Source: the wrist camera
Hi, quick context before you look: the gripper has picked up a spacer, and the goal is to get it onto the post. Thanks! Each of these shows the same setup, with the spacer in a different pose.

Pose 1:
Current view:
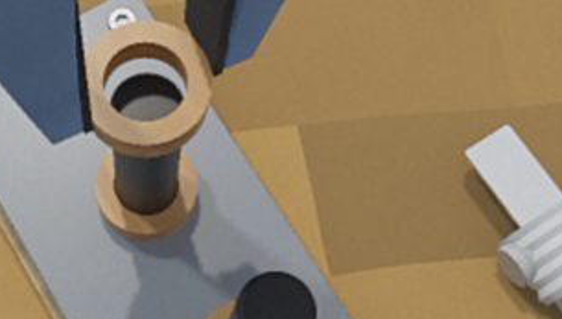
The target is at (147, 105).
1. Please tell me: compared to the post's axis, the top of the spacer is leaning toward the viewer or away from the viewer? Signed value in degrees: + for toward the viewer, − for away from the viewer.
0
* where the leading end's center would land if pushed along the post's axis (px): (145, 105)
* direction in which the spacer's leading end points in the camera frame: [0.00, 0.33, 0.94]

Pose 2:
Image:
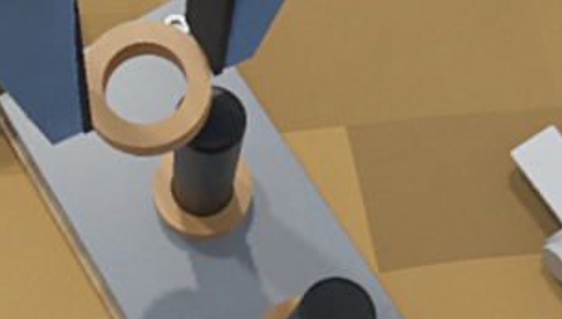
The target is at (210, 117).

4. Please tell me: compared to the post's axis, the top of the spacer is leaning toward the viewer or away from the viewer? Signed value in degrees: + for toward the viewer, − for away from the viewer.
3
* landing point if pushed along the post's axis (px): (148, 118)
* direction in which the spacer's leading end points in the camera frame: [0.06, 0.26, 0.96]

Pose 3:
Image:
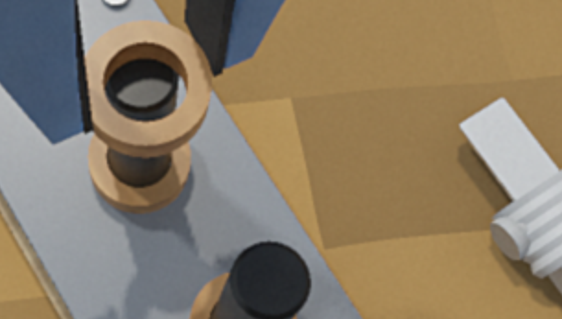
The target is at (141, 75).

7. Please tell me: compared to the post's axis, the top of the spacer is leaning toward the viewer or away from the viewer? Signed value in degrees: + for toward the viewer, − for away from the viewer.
0
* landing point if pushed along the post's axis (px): (144, 98)
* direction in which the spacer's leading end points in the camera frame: [-0.01, 0.32, 0.95]

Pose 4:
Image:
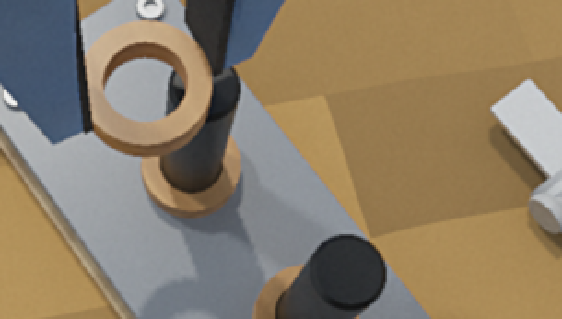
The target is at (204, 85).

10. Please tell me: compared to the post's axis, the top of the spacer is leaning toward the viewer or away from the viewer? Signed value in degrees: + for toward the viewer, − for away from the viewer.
-1
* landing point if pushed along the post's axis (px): (144, 115)
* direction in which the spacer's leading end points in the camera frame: [0.00, 0.34, 0.94]

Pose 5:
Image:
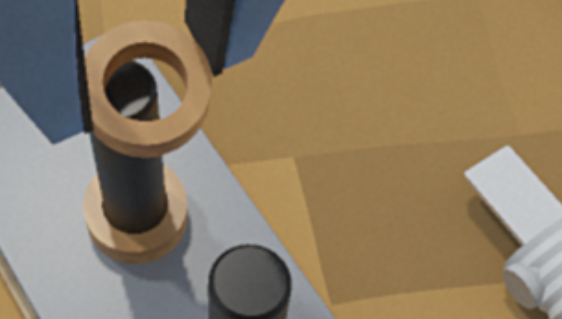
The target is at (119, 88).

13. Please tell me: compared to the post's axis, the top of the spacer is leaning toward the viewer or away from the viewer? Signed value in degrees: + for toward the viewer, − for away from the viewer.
9
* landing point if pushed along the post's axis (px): (145, 102)
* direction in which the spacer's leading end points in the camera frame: [0.00, 0.34, 0.94]

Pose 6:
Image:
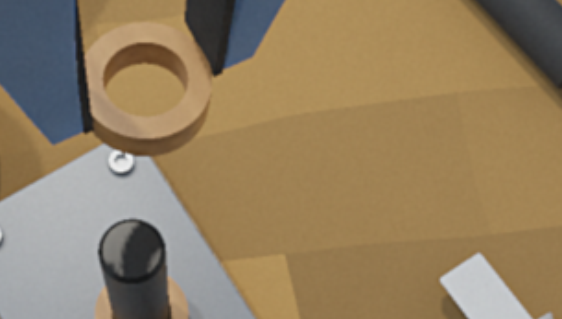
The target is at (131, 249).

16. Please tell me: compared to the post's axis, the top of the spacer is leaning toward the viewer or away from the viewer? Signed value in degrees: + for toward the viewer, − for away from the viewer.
-3
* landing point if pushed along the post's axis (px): (151, 178)
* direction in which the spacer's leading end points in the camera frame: [-0.01, 0.46, 0.89]
